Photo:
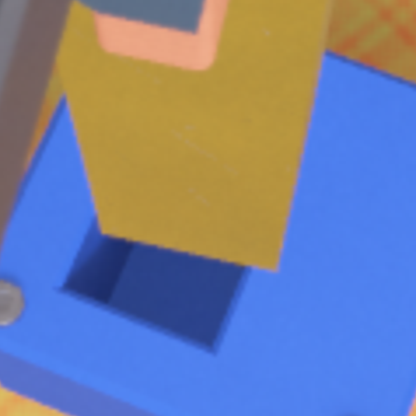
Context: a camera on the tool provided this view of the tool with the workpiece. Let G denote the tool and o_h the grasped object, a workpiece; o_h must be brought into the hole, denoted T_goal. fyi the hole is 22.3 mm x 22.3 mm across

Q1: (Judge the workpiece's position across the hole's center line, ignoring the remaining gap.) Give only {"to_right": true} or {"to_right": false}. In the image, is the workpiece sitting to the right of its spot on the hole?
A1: {"to_right": true}
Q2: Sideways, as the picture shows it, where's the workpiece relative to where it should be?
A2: Too far right
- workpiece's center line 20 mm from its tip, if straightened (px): (208, 115)
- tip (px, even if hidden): (209, 172)
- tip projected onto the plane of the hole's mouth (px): (209, 221)
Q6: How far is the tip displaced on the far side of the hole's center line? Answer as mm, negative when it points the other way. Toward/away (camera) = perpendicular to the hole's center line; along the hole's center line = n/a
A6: 2.5
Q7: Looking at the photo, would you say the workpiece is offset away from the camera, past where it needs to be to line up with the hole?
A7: Yes
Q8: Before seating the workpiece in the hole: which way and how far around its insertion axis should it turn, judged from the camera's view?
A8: clockwise 9°
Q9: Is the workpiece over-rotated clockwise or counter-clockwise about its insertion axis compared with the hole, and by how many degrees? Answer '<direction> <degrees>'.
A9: counter-clockwise 9
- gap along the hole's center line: 21.3 mm
